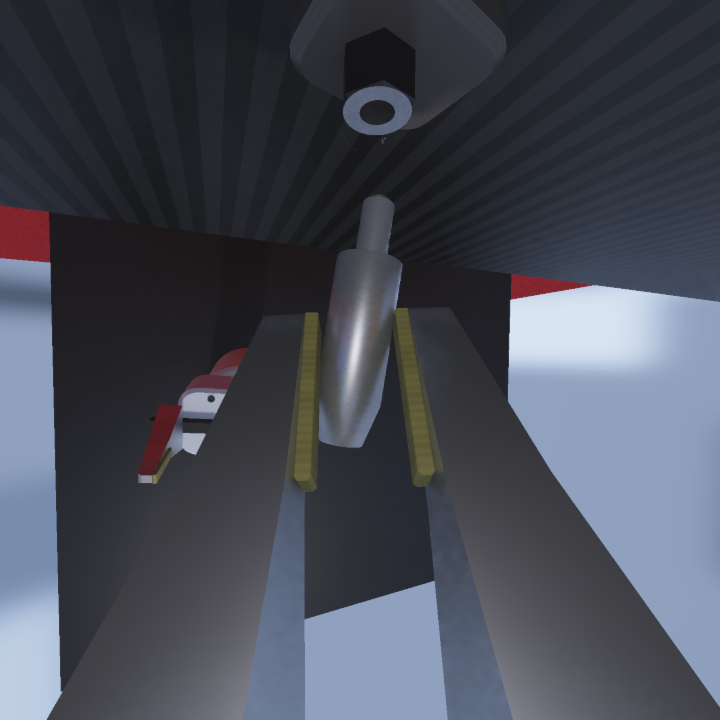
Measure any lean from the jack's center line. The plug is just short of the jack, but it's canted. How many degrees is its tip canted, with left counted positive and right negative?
-8°
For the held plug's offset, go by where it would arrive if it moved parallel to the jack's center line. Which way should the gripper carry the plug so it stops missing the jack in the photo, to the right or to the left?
It should carry it to the left.
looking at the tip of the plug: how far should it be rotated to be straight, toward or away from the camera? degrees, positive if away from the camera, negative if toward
-5°
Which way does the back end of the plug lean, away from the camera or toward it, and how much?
Toward the camera, 5 degrees.
